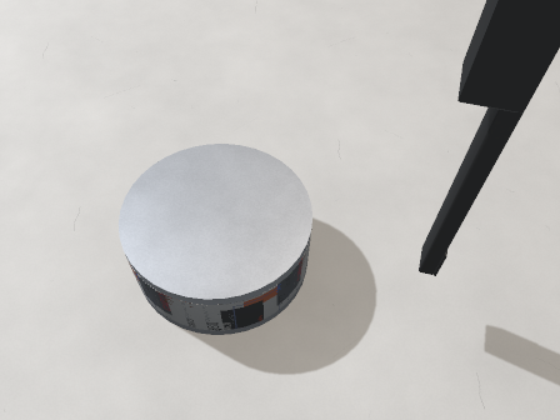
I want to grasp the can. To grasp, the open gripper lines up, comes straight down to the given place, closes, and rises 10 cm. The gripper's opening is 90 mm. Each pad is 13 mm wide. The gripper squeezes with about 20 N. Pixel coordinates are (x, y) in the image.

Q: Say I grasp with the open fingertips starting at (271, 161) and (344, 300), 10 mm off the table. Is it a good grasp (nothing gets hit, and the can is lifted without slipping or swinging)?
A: No.
